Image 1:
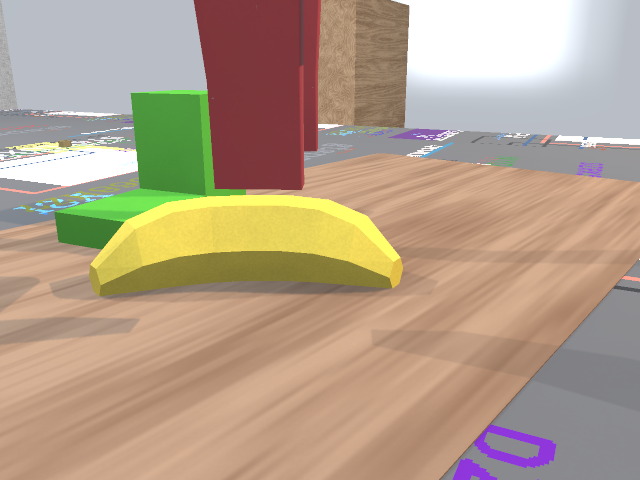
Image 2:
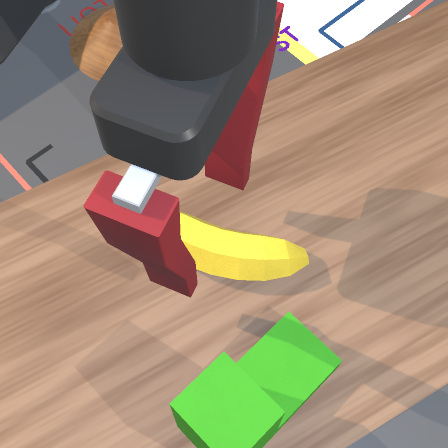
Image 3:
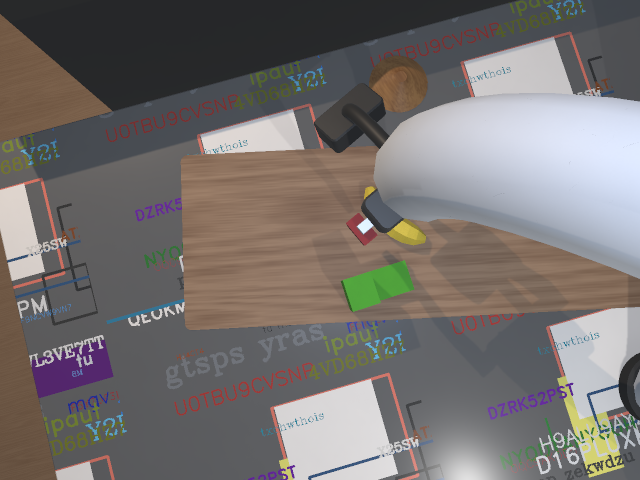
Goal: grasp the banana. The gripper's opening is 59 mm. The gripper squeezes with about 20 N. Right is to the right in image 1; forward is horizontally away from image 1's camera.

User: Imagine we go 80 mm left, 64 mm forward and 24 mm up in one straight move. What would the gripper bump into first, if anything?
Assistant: The stepped plastic block
